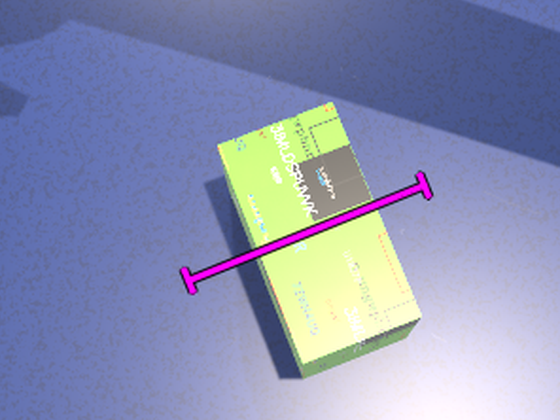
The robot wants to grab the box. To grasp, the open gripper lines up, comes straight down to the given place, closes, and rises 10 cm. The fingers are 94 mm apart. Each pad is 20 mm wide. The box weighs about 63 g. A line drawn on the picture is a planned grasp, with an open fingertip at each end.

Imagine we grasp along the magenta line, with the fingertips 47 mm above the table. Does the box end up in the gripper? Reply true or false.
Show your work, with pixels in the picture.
Open fingertips: (188, 280) and (424, 185)
Way in: clear.
The fingers overlap it by 22 mm from their tips.
Width at the pads: 43 mm
Once gripped, the pads press on it head-on.
Weight: about 63 g
Center of mass: (316, 247), 4 mm horizontally from the middle of where it's gripped
The pads can hold that.
Answer: true
